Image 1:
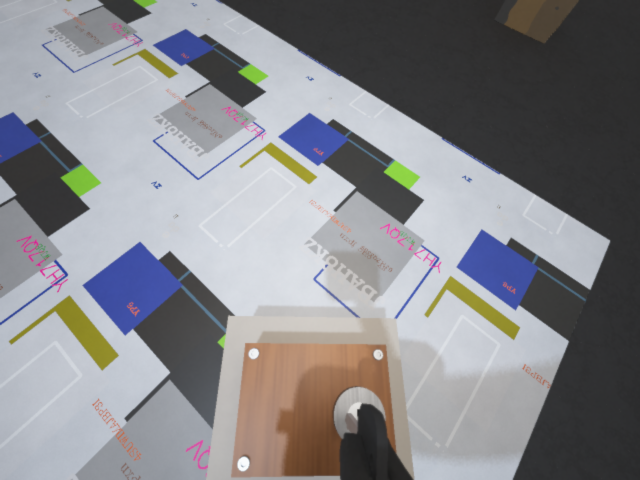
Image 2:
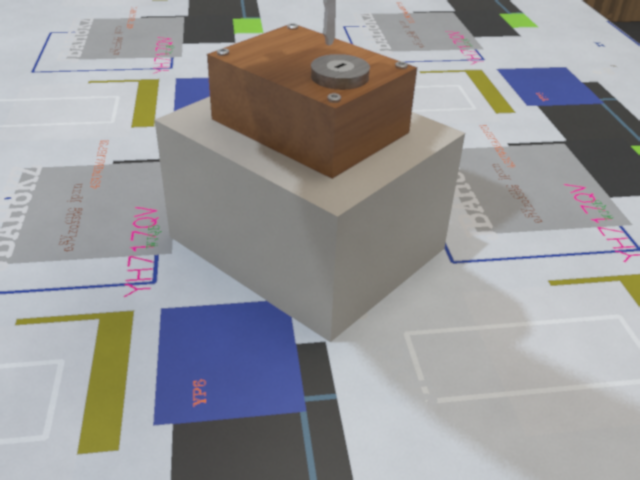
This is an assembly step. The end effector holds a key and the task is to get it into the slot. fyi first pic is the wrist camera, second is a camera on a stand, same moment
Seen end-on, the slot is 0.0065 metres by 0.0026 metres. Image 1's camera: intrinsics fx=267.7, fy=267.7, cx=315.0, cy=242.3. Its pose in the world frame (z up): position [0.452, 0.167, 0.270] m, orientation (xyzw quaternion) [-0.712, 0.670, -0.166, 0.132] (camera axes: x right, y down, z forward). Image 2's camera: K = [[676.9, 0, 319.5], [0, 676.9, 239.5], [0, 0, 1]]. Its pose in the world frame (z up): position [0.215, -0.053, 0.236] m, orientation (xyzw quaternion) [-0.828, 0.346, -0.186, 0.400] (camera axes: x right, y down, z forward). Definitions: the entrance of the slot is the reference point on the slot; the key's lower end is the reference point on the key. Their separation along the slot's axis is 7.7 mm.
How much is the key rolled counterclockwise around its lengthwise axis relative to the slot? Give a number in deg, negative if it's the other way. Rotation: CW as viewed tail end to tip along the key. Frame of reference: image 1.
-6.0
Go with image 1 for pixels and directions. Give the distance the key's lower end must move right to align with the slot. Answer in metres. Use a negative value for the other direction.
0.0075
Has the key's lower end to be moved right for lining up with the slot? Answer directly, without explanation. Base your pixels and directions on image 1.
Yes
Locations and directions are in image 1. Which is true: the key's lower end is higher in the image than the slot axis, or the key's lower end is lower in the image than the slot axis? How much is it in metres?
Higher, 0.0003 m
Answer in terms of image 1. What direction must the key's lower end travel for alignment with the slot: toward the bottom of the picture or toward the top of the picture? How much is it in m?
Down, 0.0003 m
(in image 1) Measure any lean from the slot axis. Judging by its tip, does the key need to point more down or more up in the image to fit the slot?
down
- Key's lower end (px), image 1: (347, 418)
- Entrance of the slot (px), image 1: (359, 416)
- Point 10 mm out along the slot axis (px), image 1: (364, 420)
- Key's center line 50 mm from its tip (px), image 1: (377, 464)
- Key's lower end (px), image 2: (328, 44)
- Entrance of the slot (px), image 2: (340, 65)
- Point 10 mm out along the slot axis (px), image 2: (341, 44)
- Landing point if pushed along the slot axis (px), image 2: (328, 60)
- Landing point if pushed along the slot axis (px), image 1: (344, 416)
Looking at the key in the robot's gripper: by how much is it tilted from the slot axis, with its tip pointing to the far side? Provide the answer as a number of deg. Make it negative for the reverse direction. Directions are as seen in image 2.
3.4
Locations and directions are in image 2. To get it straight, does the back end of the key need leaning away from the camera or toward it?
Away from the camera
